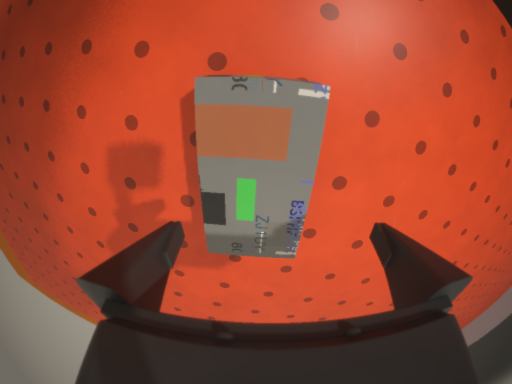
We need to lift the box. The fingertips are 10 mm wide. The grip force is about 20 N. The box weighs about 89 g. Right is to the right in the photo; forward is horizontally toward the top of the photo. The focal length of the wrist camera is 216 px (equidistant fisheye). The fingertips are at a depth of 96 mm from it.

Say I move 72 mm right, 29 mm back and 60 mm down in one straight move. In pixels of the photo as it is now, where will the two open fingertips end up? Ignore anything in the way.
(308, 206) and (405, 205)

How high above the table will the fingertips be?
20 mm

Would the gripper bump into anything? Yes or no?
Yes
